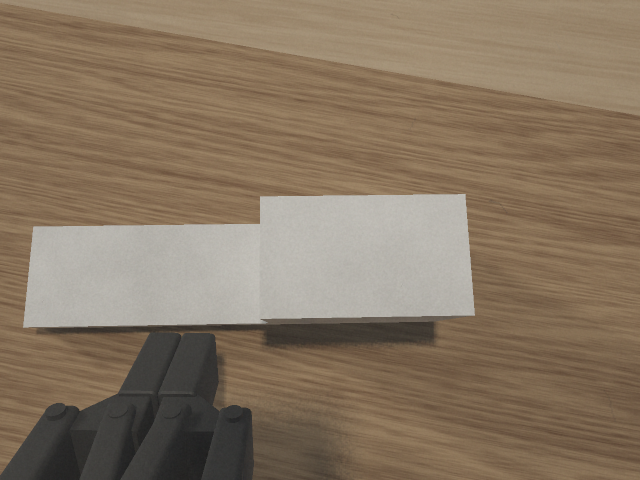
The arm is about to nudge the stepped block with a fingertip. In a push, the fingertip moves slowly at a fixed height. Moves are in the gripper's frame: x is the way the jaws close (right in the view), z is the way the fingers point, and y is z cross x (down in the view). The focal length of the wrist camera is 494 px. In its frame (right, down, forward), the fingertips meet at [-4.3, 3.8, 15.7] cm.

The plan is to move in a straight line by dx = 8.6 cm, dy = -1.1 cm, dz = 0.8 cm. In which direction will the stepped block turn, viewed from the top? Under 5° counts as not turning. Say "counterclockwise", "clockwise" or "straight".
straight

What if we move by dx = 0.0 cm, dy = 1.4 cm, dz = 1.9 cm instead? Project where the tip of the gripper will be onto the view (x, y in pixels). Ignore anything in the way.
[200, 357]

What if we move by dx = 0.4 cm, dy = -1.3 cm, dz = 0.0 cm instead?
[194, 323]

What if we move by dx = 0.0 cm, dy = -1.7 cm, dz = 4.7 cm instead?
[209, 247]
